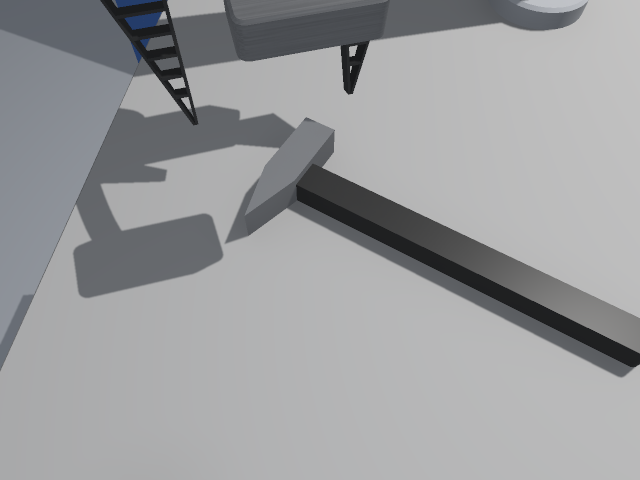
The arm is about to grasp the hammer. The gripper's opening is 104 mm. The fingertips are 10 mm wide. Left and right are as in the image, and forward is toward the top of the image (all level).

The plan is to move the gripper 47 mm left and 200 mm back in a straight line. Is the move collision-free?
Yes
